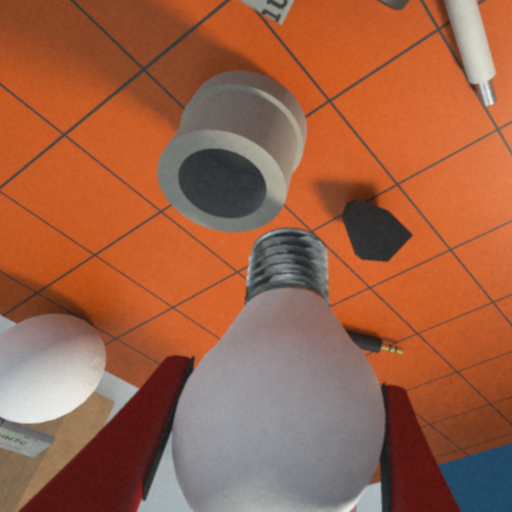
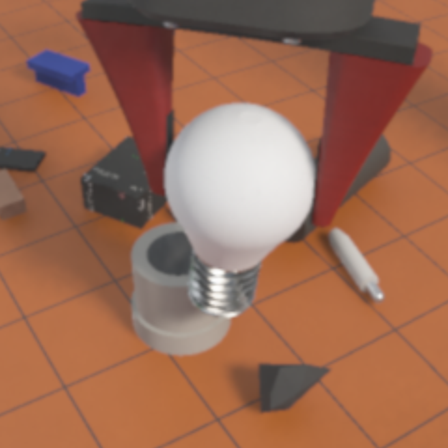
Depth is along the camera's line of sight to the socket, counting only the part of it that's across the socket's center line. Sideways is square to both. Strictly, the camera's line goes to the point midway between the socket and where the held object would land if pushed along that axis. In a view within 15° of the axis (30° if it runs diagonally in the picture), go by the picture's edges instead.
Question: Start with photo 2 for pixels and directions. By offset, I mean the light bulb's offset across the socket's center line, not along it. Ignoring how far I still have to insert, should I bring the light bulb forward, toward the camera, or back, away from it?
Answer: I should bring it back.

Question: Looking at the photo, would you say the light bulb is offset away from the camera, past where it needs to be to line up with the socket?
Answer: No

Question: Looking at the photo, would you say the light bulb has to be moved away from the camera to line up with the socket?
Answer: Yes

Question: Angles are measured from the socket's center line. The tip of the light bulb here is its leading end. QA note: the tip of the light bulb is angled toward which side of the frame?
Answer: Left

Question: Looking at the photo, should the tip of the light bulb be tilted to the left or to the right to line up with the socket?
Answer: To the right.

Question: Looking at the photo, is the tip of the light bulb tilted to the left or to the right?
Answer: To the left.

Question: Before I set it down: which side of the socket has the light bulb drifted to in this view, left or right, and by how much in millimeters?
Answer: Right, 15.9 millimeters

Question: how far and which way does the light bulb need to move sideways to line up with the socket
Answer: 15.9 mm left

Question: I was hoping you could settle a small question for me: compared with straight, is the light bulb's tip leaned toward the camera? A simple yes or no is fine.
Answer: No
